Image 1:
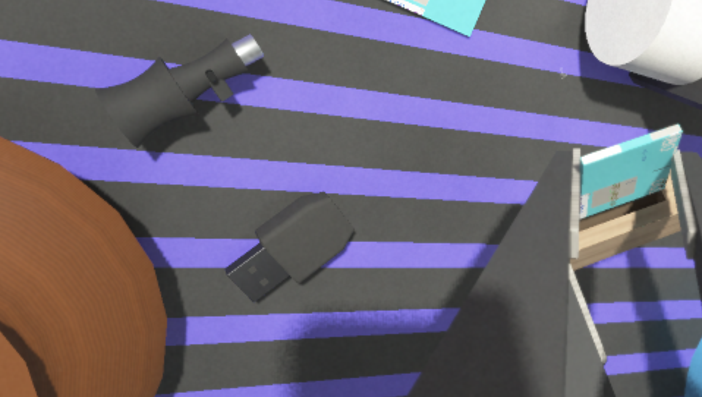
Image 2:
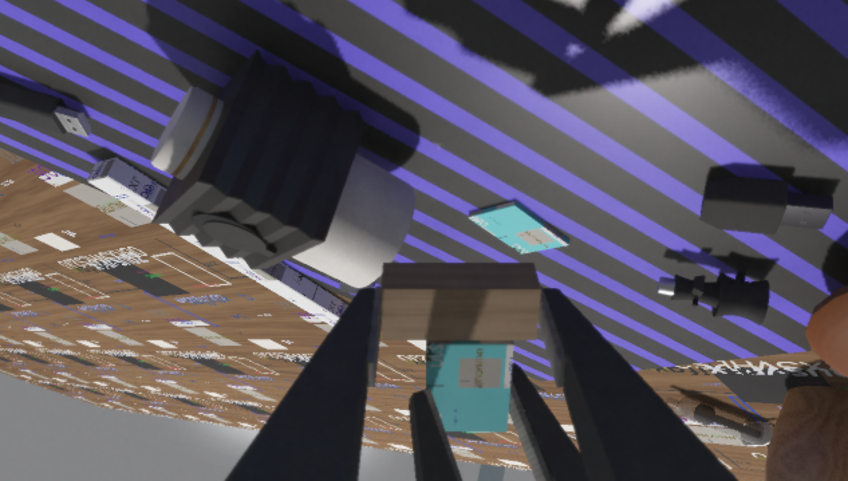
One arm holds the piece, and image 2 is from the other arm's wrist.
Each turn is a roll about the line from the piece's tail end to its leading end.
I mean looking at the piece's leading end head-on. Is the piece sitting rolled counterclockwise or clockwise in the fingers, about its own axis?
Clockwise
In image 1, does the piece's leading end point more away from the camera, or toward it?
Away
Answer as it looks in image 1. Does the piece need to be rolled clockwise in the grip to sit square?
Yes
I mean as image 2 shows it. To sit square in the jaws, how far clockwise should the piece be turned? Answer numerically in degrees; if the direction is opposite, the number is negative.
-22
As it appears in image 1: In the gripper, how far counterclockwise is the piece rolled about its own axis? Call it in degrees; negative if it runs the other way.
22
